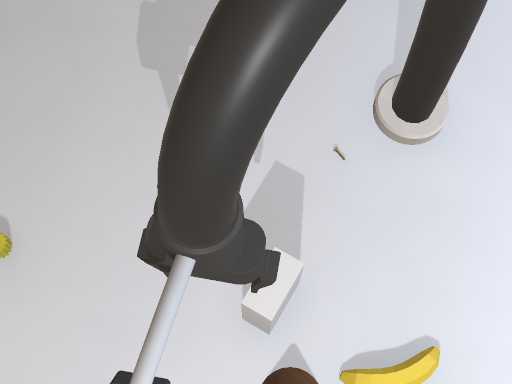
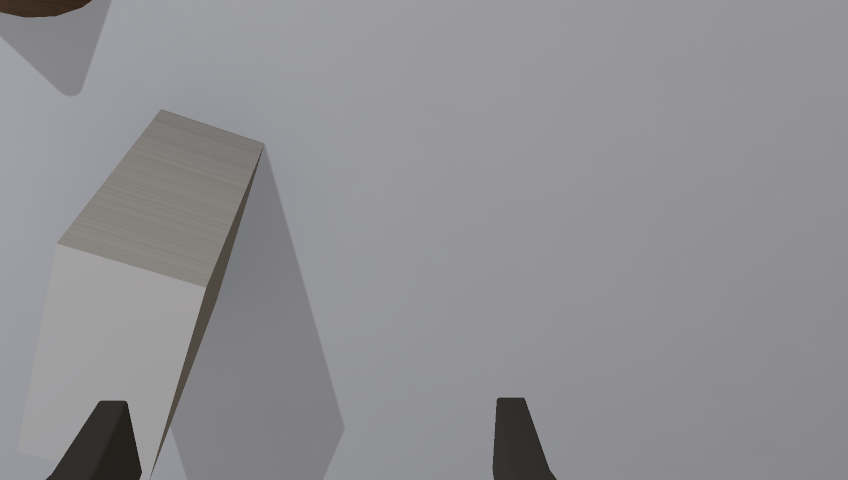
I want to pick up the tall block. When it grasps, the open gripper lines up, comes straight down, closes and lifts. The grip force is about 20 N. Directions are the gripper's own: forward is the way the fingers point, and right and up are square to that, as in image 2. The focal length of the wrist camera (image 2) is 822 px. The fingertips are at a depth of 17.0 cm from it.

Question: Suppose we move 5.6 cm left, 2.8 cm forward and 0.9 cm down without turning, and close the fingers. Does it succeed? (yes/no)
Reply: no

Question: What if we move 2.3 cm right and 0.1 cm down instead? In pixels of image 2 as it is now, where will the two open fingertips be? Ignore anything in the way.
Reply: (246, 442) and (603, 439)

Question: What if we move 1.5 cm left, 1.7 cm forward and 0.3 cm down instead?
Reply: (92, 397) and (421, 394)
